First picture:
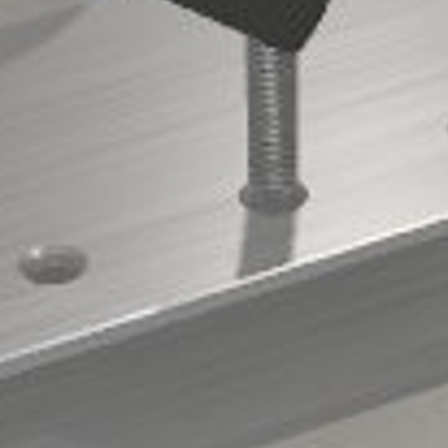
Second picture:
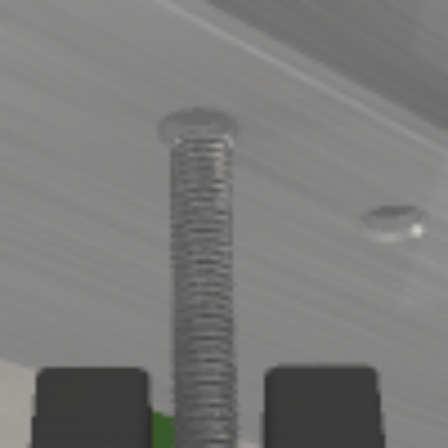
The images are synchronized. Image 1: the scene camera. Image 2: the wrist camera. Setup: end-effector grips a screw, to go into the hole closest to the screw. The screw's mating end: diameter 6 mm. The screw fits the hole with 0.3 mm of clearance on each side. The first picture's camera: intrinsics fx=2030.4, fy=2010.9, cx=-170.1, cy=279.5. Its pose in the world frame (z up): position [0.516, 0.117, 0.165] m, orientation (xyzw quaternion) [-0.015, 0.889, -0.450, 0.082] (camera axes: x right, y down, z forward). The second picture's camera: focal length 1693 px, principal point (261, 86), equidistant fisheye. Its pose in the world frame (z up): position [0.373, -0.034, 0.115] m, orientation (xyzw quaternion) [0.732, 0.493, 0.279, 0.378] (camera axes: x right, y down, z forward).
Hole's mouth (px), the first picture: (273, 195)
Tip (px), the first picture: (273, 182)
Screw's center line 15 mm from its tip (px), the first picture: (272, 74)
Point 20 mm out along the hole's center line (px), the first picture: (272, 50)
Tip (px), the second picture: (200, 147)
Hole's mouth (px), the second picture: (198, 131)
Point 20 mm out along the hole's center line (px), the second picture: (201, 314)
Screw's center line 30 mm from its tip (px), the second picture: (206, 434)
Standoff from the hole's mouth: 1.9 mm
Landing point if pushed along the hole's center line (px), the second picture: (199, 130)
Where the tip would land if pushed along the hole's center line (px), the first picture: (273, 196)
